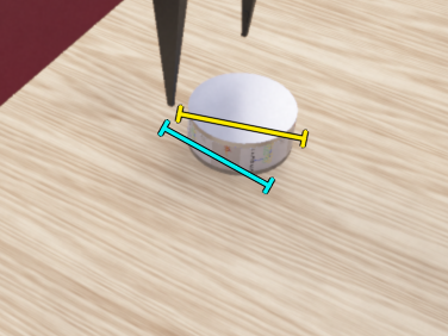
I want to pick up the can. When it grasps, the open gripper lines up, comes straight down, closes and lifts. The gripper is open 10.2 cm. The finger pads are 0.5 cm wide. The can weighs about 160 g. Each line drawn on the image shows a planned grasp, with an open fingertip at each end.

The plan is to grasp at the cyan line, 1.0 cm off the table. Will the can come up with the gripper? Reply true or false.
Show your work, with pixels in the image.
Open fingertips: (163, 128) and (268, 185)
Way in: clear.
The fingers overlap it by 2.5 cm from their tips.
They meet a corner or a slope.
That's too steep for friction to hold.
Answer: false
